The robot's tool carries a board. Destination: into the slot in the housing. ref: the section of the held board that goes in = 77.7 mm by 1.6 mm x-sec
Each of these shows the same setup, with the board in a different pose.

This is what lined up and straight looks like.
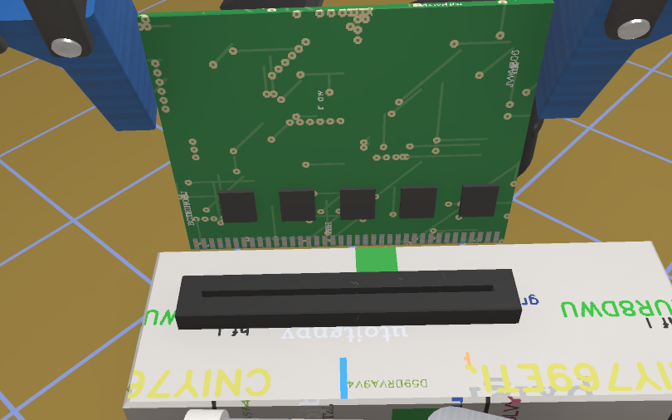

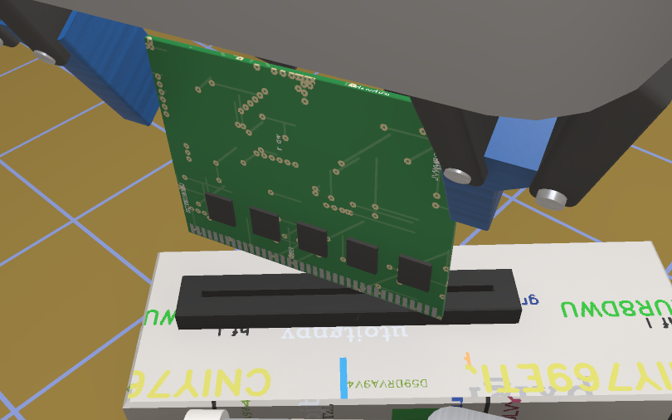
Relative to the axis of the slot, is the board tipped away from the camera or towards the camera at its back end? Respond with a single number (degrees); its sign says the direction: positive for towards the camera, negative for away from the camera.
0.0
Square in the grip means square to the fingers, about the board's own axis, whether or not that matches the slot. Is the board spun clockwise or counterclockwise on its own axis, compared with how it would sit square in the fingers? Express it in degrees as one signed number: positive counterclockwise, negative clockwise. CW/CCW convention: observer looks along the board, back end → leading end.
0.0
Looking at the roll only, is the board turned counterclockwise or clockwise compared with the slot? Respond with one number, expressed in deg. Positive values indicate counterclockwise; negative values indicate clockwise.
-26.5
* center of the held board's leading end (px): (307, 271)
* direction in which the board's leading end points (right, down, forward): [0.04, 0.70, 0.71]

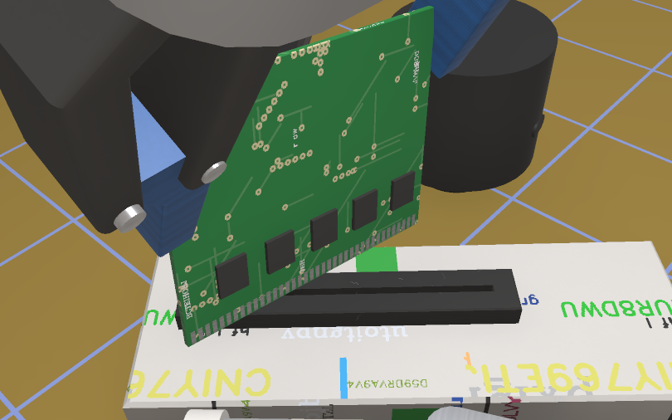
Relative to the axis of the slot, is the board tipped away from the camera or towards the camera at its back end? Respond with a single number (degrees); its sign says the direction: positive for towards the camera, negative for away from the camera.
-8.9
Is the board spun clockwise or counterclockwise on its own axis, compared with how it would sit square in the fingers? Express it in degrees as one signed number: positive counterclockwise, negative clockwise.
-4.1
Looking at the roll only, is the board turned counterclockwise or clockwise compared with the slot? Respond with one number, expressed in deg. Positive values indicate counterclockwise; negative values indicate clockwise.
40.8
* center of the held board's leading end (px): (313, 277)
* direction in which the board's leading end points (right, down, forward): [0.02, 0.80, 0.59]
